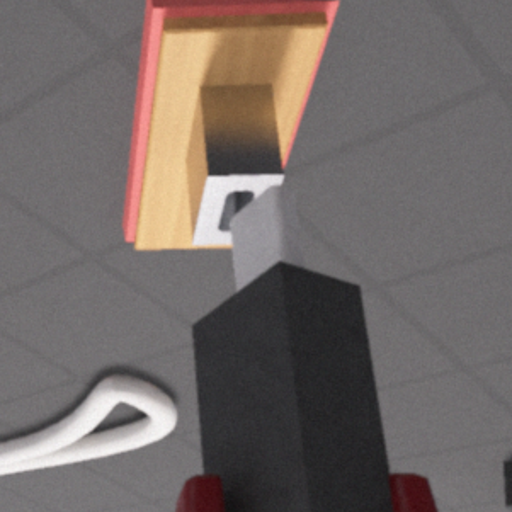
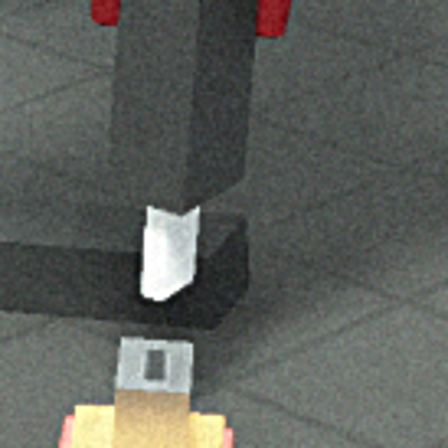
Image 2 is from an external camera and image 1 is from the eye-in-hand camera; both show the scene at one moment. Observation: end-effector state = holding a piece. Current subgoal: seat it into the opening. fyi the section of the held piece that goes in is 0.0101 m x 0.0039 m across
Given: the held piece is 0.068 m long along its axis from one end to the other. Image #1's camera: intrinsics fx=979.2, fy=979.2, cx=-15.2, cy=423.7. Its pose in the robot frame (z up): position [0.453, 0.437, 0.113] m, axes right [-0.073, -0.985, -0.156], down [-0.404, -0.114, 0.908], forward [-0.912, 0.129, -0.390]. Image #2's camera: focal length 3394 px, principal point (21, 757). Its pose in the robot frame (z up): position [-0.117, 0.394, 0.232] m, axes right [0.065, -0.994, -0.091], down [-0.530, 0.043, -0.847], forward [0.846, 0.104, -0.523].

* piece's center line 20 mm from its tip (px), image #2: (177, 158)
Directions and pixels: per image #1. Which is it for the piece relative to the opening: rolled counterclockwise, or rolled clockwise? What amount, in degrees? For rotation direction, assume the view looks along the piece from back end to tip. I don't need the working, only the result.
29 deg clockwise
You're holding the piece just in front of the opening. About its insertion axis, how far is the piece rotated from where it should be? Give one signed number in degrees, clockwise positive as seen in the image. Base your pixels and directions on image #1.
+29°
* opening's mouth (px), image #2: (155, 365)
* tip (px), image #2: (167, 286)
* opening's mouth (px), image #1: (235, 211)
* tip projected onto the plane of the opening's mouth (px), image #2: (163, 332)
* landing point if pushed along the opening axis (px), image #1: (255, 162)
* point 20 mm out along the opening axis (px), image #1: (248, 329)
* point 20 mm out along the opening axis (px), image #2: (165, 237)
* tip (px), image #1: (260, 206)
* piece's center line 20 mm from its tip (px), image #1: (276, 335)
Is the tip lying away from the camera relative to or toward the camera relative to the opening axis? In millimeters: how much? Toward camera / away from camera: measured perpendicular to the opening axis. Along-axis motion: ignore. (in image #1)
10.8 mm toward
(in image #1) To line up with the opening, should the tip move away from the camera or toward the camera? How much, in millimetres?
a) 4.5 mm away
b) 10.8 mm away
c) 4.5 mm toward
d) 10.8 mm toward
b
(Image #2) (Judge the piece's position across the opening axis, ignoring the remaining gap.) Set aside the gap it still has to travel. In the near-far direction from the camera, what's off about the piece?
It's too far from the camera.
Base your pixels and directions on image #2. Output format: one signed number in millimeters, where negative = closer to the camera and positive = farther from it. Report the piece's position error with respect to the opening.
11.3
